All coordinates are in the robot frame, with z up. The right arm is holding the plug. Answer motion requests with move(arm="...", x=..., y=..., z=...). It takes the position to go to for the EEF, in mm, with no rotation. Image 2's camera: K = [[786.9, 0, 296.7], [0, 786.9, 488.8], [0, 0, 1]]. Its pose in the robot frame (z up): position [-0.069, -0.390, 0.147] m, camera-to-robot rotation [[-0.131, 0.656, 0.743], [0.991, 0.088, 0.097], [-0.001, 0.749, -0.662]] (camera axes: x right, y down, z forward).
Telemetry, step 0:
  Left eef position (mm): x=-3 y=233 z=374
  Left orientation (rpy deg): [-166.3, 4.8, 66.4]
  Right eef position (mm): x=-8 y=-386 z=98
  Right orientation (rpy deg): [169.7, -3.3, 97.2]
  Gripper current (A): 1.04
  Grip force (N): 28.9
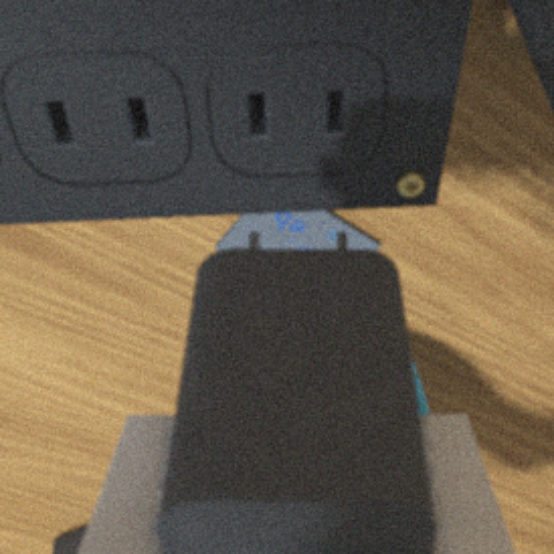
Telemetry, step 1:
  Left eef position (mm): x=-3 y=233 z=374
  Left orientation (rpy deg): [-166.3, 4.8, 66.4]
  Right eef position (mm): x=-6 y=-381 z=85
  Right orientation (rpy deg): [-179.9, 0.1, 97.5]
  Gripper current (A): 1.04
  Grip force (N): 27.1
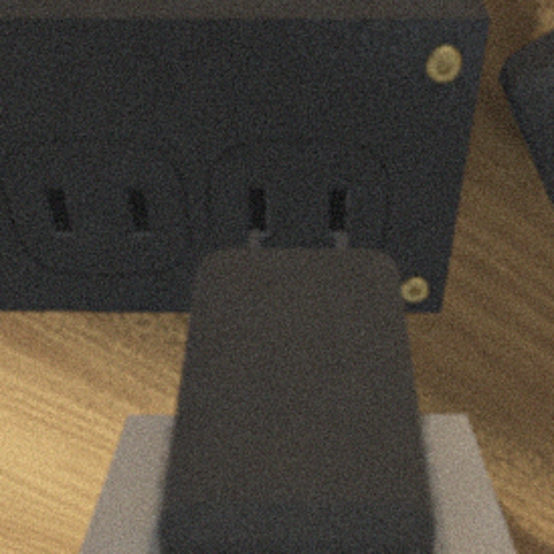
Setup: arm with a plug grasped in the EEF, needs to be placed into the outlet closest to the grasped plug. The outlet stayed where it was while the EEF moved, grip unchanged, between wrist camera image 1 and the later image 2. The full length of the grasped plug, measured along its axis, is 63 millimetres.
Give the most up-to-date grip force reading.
27.1 N

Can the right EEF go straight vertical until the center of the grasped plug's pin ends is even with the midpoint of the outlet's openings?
move(arm="right", x=-6, y=-381, z=74)
